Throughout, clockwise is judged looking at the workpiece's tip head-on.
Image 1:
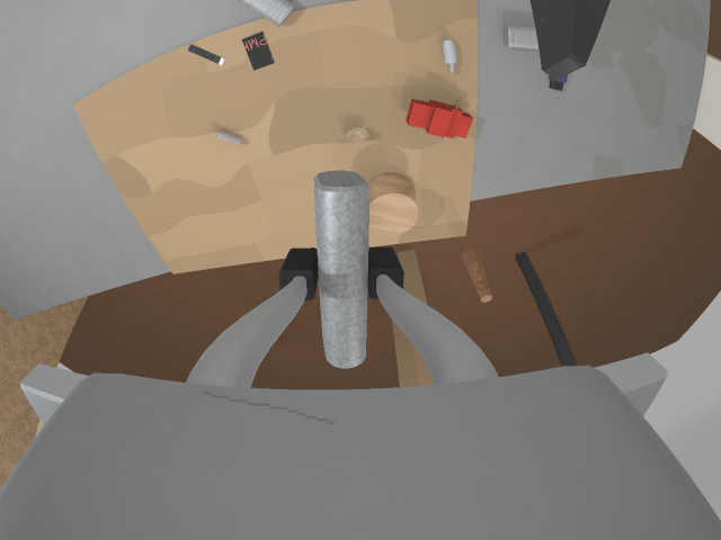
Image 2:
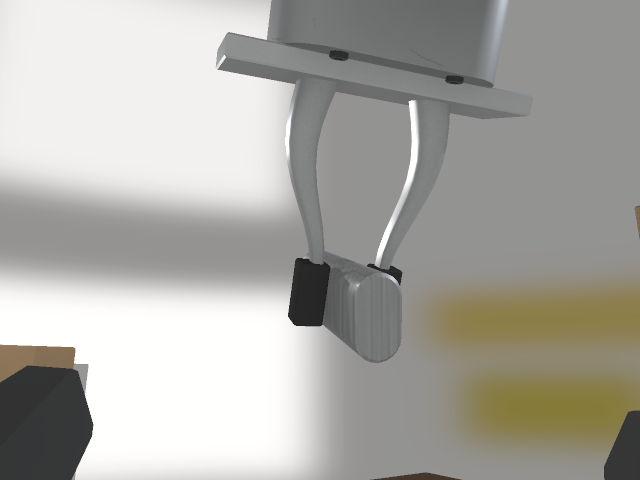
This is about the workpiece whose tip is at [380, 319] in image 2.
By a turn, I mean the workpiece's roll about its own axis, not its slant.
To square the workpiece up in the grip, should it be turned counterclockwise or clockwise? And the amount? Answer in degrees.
Clockwise, 7.5°
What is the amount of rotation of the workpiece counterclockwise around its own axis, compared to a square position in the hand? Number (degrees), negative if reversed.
+7.5
